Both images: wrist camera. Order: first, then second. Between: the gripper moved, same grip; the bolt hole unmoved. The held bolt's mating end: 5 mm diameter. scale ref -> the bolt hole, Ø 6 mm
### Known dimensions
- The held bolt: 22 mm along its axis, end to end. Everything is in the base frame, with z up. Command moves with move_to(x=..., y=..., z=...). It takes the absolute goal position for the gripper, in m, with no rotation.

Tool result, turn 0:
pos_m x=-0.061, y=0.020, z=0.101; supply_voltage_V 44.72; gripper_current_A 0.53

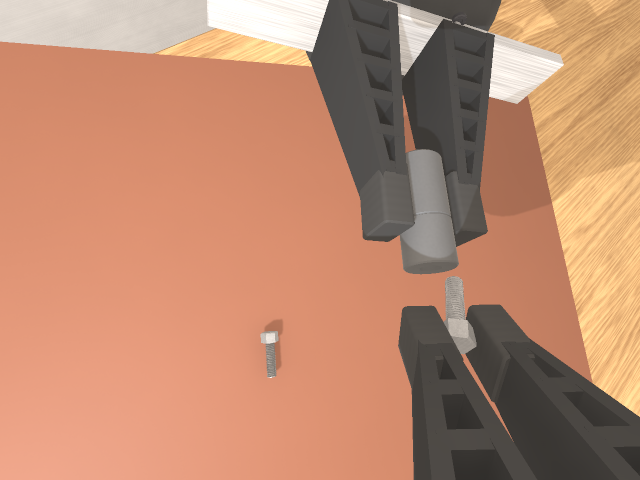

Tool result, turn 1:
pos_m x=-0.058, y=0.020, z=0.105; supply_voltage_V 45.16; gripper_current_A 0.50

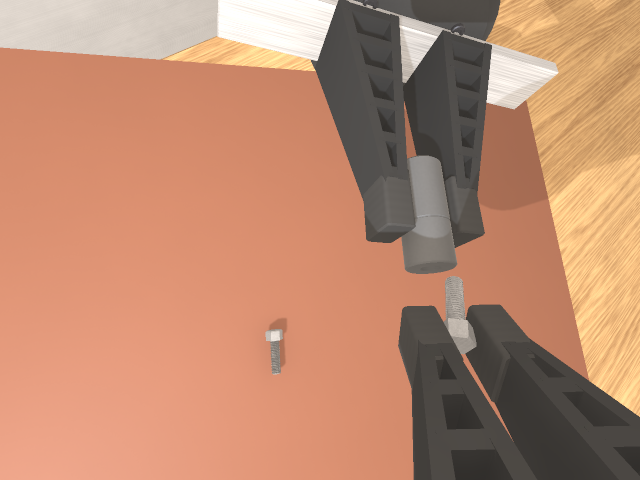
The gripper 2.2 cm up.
move_to(x=-0.058, y=0.020, z=0.127)
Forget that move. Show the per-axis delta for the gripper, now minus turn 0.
x=0.003, y=0.000, z=0.004
